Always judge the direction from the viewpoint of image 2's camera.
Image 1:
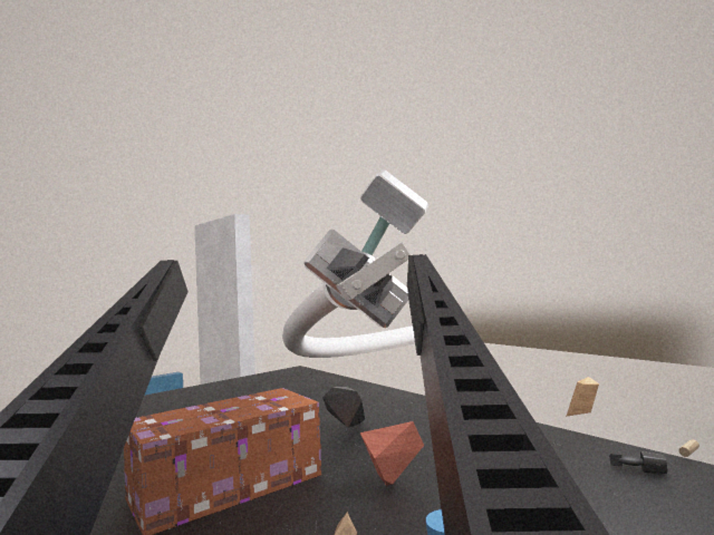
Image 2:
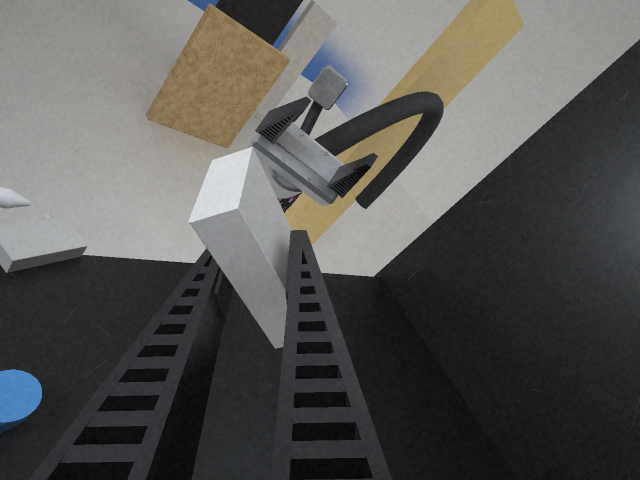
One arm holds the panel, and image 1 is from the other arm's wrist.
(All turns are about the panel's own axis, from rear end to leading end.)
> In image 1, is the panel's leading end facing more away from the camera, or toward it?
Toward

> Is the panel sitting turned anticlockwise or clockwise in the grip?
Anticlockwise

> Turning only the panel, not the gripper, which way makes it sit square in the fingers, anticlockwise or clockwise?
Clockwise
